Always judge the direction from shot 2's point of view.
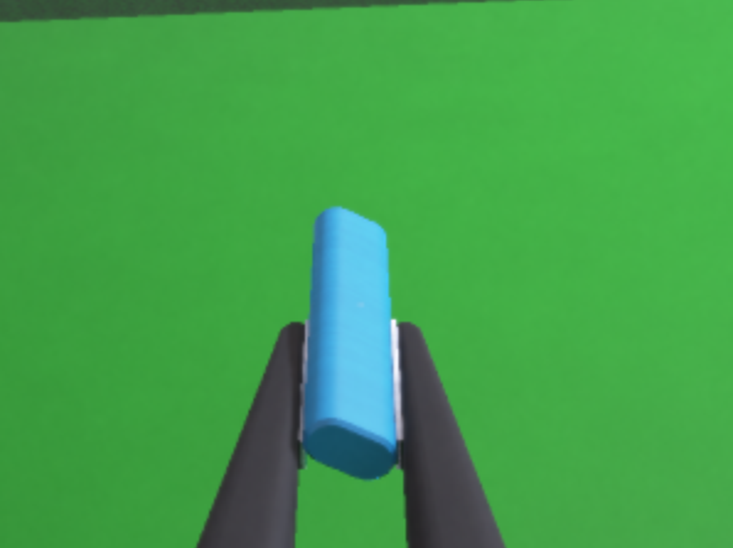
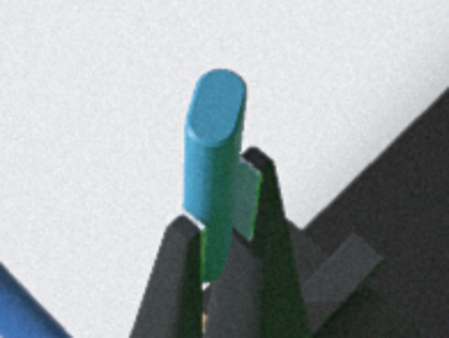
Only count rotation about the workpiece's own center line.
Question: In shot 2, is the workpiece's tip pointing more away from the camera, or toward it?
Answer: toward
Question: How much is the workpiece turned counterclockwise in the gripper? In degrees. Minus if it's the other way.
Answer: 28
